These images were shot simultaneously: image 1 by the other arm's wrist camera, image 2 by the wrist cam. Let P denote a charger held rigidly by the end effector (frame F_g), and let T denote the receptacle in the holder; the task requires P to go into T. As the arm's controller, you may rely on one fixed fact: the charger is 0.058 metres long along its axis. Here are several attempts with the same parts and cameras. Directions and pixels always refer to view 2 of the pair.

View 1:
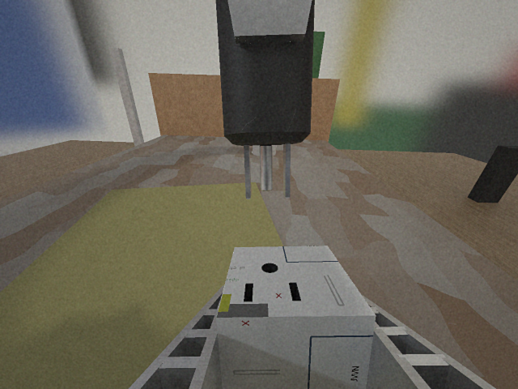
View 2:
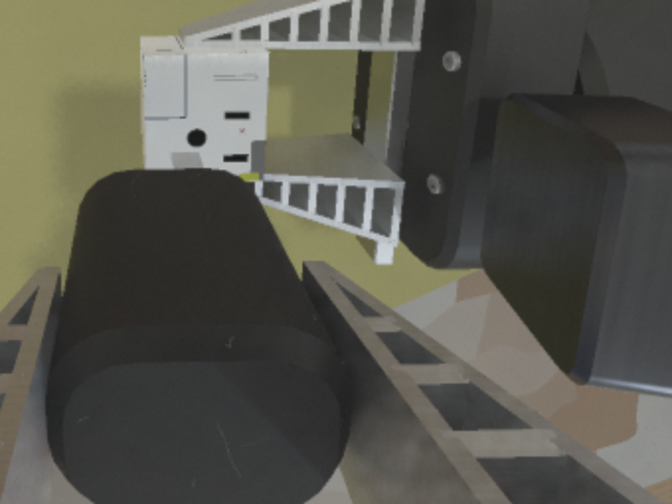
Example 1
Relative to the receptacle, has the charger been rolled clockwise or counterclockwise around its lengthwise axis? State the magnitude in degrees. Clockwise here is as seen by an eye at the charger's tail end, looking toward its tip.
0°
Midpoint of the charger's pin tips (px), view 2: [162, 180]
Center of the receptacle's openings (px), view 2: [217, 137]

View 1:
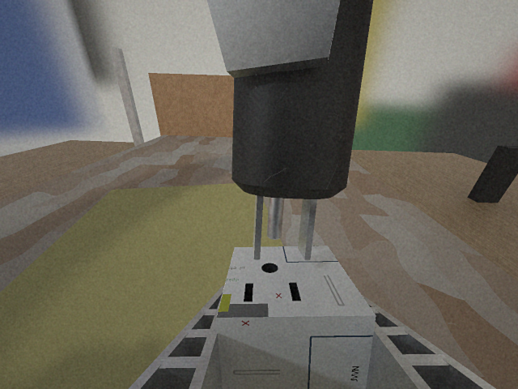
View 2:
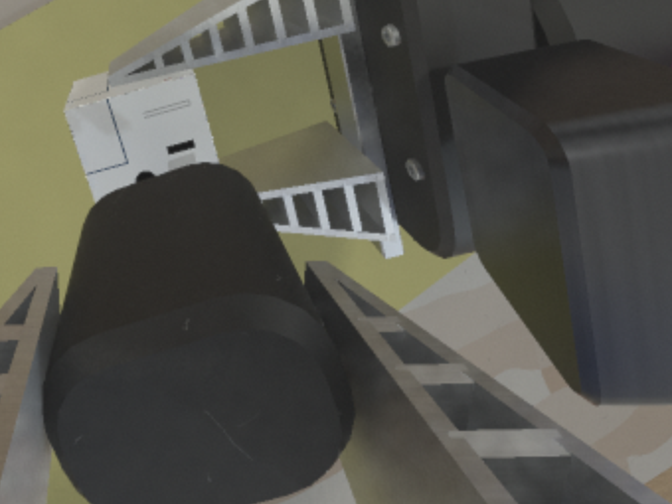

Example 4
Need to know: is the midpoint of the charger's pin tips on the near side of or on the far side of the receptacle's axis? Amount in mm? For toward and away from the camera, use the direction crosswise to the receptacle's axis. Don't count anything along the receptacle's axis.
Near side, 1.9 mm

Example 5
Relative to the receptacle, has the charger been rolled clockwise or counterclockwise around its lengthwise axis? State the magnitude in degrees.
Counterclockwise, 5°
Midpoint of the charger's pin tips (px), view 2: [170, 190]
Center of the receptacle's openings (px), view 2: [168, 174]
